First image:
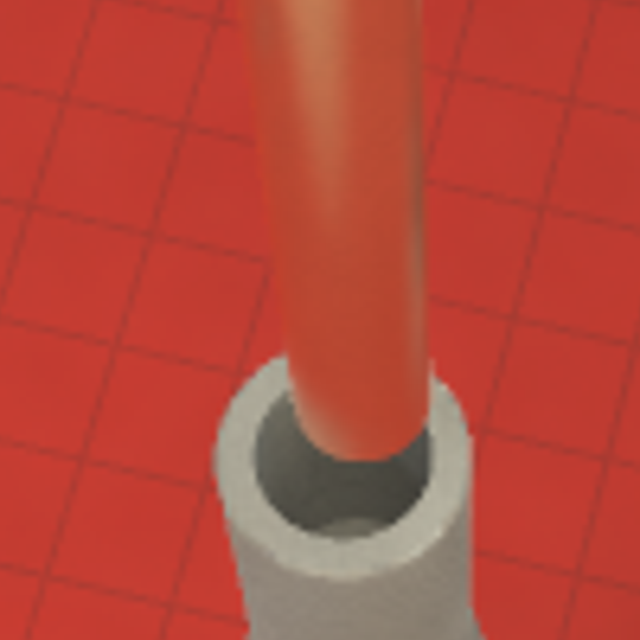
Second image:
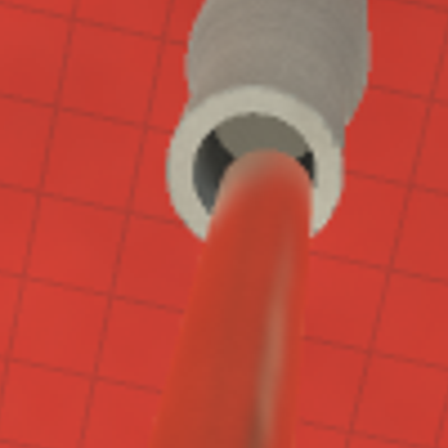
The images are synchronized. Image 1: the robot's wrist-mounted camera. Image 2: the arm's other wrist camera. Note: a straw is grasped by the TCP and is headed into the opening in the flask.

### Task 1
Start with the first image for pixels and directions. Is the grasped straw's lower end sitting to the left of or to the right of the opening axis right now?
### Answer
right

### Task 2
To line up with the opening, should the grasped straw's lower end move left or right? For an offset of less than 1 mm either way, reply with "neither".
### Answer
left
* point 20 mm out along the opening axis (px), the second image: (243, 223)
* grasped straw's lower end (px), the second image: (266, 196)
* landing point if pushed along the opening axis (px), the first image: (366, 453)
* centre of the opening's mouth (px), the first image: (343, 455)
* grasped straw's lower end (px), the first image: (362, 397)
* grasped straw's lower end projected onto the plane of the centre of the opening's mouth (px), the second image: (270, 172)
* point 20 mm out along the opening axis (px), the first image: (331, 339)
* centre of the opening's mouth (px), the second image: (254, 173)
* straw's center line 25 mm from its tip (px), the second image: (253, 266)
